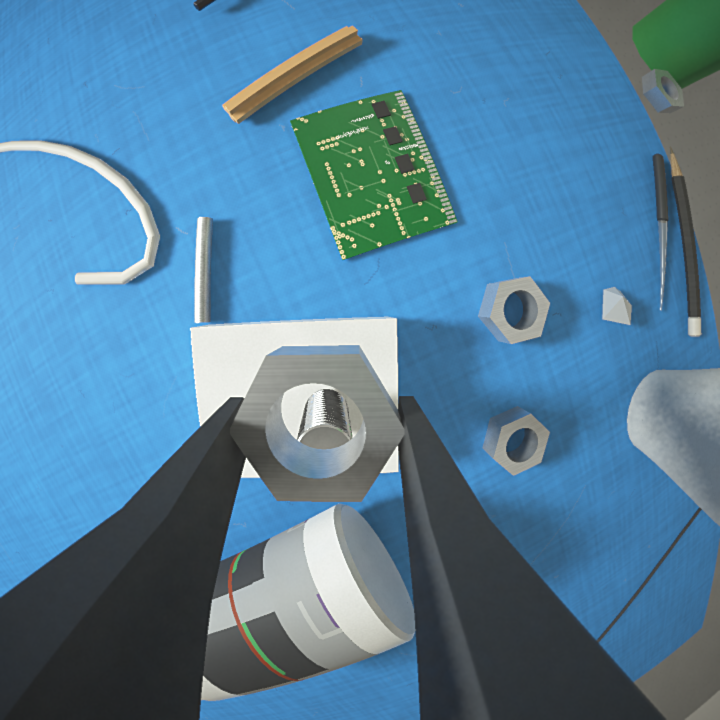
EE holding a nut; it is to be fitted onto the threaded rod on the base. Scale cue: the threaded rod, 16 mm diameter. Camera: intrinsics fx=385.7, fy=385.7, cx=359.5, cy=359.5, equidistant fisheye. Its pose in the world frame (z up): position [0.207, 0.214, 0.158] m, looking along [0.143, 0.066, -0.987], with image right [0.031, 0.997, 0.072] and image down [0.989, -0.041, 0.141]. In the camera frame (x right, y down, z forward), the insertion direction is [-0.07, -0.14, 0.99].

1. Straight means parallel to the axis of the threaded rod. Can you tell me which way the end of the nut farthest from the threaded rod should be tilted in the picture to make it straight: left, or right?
Right

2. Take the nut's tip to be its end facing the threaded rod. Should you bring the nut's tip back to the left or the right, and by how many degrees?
The left, 4°

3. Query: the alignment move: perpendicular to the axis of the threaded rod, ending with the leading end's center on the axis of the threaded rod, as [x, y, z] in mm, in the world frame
[17.1, -0.8, 0.0]

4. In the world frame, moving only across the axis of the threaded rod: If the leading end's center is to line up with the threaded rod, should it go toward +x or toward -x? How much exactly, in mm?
17.1 mm +x

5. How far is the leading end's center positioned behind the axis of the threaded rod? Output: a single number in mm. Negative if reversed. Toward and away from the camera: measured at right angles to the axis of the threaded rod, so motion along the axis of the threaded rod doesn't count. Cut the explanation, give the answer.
-17.1

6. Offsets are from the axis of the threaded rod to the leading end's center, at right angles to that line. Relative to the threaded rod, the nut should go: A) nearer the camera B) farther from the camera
B

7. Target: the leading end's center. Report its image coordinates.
[322, 410]

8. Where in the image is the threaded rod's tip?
[324, 453]

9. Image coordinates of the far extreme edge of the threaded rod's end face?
[323, 478]

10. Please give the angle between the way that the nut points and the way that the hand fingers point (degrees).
18

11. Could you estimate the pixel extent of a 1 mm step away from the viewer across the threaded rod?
3.6

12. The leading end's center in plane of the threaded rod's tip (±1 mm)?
no

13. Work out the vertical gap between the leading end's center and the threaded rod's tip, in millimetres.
19.8

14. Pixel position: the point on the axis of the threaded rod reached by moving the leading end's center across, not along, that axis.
[323, 488]

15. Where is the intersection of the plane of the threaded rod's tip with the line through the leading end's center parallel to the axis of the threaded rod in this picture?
[324, 388]
